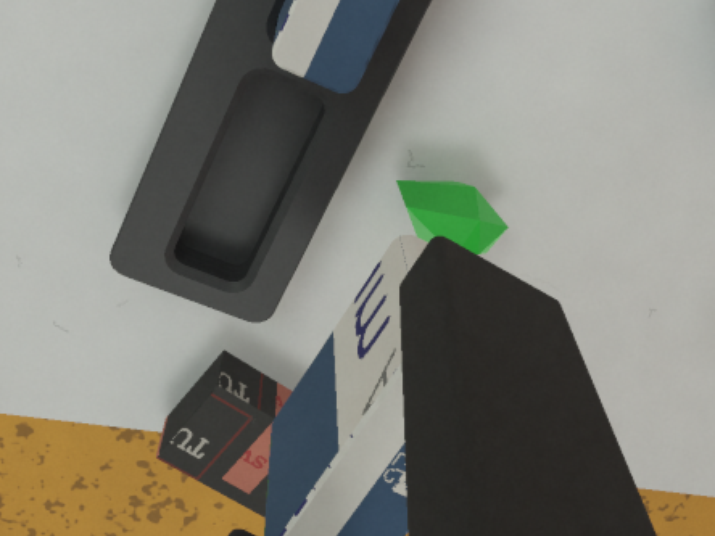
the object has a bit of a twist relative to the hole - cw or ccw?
cw

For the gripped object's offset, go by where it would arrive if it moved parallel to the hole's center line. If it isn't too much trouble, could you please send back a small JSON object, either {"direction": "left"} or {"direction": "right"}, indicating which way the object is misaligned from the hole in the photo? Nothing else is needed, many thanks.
{"direction": "right"}

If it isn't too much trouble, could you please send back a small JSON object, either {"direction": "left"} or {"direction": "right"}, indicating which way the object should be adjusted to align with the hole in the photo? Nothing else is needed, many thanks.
{"direction": "left"}

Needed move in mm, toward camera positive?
17 mm
